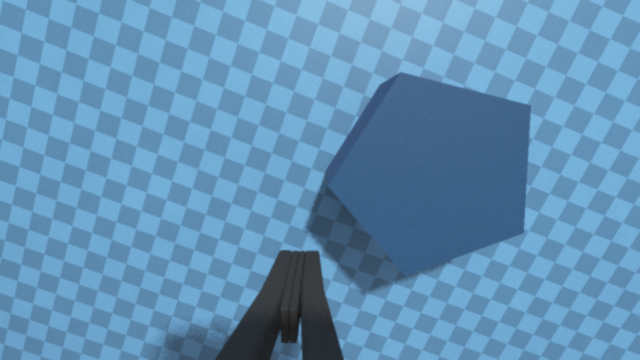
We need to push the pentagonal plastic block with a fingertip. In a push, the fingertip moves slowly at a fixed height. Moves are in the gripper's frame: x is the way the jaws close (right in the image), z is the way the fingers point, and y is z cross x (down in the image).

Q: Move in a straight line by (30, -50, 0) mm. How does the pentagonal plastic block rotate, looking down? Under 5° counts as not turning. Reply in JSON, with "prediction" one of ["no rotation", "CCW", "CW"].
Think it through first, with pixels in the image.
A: The push goes from (299, 263) to (371, 149).
In the image, it goes mostly up.
The center of mass is at (420, 169).
The push's line passes left of the center of mass.
Pushing up, left of the center of mass, turns it clockwise.
Answer: {"prediction": "CW"}
